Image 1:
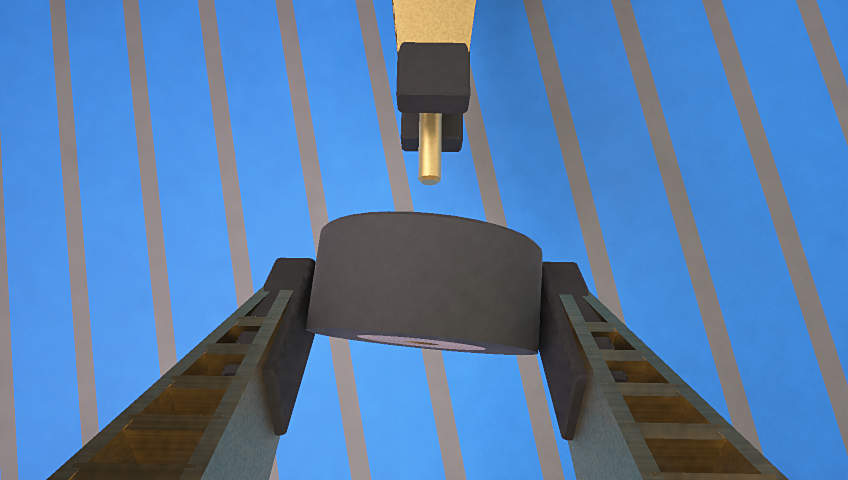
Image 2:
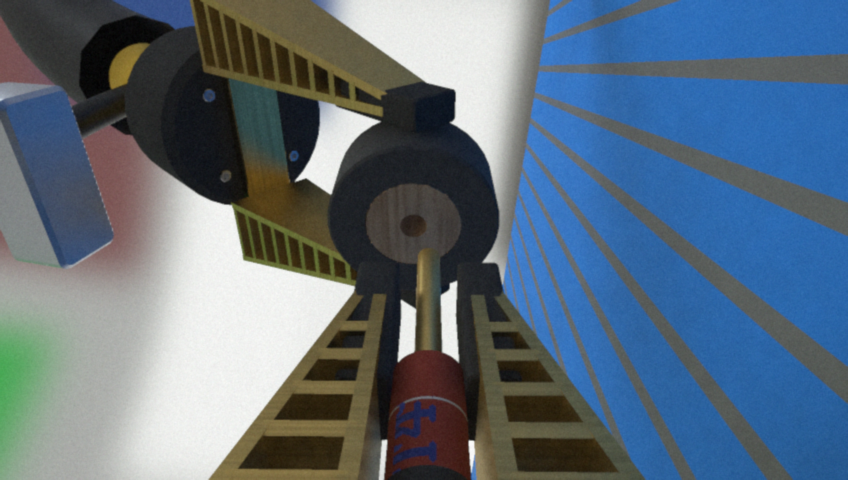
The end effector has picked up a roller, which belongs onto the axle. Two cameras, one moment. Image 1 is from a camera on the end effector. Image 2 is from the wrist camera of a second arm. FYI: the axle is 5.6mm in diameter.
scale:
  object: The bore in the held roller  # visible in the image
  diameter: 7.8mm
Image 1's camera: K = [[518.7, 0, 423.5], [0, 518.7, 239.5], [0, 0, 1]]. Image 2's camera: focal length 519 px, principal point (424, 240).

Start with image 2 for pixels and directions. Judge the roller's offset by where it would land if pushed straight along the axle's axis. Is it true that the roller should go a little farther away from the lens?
No
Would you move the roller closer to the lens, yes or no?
Yes
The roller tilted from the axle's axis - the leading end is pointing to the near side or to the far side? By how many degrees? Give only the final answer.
Far side, 5 deg
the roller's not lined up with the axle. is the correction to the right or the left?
to the right
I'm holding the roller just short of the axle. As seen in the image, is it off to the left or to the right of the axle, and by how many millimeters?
To the left, 4.4 mm
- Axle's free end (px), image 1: (429, 182)
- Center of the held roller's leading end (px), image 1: (431, 244)
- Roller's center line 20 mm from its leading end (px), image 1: (422, 333)
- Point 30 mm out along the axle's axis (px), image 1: (427, 306)
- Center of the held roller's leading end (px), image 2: (413, 226)
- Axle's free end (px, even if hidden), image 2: (428, 255)
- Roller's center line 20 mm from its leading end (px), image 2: (414, 191)
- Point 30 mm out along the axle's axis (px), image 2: (429, 204)
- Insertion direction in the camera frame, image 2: [-0.01, 0.50, -0.86]
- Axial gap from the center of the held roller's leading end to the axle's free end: 16.6 mm
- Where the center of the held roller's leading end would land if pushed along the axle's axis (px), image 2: (411, 257)
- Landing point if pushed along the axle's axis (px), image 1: (431, 175)
